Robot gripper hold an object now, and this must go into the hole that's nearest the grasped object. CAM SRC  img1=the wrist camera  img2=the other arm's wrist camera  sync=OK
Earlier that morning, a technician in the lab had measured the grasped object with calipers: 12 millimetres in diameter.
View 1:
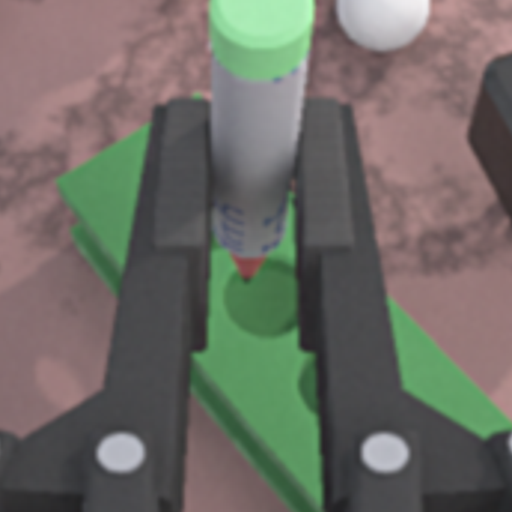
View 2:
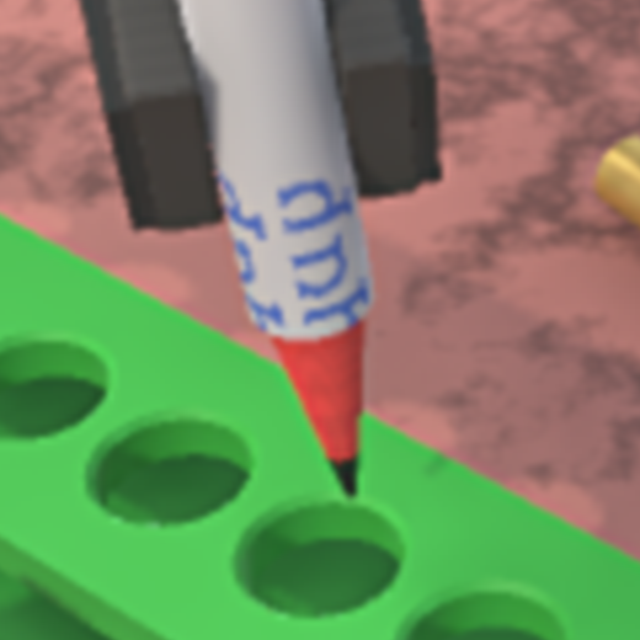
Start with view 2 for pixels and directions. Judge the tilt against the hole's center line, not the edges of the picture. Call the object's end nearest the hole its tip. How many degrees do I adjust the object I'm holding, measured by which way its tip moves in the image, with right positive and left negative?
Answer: -1.6°
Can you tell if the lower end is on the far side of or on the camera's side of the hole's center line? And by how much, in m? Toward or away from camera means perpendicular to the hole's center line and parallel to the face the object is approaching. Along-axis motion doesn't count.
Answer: 0.0005 m to the far side
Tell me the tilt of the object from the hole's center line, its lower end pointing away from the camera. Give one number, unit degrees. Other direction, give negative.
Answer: -3.8
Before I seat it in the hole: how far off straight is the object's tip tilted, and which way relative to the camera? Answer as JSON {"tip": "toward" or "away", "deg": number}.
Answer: {"tip": "toward", "deg": 3.8}
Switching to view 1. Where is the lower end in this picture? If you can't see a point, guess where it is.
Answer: [246, 280]
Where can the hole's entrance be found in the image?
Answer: [267, 295]
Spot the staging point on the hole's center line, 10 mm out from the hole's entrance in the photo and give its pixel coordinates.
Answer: [267, 272]
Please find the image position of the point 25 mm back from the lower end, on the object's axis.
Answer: [249, 224]
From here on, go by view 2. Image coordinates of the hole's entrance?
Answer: [322, 552]
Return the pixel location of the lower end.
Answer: [351, 494]
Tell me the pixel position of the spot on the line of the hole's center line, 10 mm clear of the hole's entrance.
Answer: [310, 485]
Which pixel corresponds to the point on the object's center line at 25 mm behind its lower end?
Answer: [312, 302]
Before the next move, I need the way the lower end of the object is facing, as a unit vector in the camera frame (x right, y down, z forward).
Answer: [0.01, 0.78, 0.62]
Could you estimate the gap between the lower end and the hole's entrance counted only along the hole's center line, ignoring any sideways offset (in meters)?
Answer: 0.0072
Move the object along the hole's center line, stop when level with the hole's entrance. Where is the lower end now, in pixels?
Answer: [359, 543]
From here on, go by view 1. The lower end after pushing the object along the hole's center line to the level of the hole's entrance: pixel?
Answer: [246, 296]
